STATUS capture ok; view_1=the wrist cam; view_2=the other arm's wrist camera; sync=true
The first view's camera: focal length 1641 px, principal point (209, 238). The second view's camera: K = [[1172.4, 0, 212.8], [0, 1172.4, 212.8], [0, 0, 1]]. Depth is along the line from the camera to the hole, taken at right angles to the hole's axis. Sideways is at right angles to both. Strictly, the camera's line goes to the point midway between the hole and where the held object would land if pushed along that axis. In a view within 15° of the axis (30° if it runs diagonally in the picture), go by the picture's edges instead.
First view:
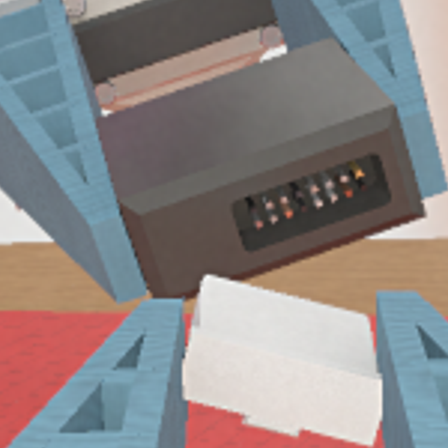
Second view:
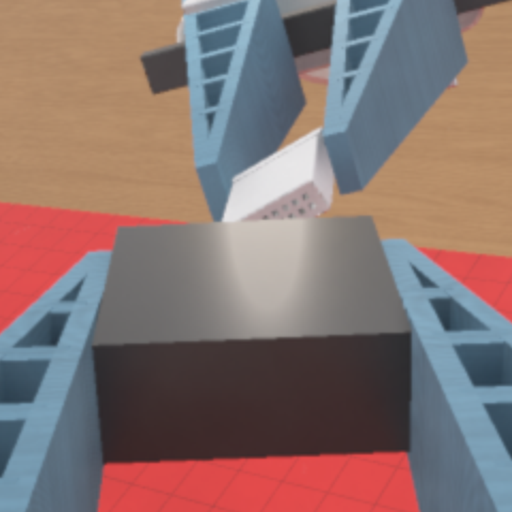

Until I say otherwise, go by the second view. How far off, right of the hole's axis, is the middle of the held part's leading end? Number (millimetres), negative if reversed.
9.7

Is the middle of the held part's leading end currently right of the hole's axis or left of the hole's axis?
Right

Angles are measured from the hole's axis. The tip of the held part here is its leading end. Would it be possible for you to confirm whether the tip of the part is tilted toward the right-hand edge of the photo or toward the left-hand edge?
It is tilted toward the left-hand edge.

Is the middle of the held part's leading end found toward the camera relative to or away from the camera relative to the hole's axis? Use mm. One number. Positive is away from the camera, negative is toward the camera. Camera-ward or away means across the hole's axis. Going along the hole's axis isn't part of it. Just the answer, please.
2.7

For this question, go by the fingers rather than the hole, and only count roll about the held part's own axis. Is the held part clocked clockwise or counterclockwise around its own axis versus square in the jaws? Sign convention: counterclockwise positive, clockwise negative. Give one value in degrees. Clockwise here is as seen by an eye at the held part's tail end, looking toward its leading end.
-17

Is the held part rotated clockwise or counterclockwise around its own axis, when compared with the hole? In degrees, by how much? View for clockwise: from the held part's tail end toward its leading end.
32 degrees clockwise

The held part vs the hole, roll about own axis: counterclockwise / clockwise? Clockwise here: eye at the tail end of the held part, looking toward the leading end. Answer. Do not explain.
Clockwise

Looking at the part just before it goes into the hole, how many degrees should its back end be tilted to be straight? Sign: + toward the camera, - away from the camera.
-6°

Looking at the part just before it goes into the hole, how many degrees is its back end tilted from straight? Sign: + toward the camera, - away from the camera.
+6°
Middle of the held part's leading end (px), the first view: (279, 321)
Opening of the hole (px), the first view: (311, 202)
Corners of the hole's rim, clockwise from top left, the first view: (228, 203), (378, 150), (393, 202), (245, 254)
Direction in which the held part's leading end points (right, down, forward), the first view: [0.03, -0.28, 0.96]
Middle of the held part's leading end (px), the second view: (274, 220)
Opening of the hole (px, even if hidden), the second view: (215, 267)
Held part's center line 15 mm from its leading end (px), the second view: (281, 182)
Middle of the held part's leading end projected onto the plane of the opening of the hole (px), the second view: (281, 280)
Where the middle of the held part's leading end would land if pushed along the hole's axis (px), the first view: (243, 245)

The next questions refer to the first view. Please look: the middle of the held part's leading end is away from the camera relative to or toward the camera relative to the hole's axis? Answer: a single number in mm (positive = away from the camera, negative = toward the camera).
0.6
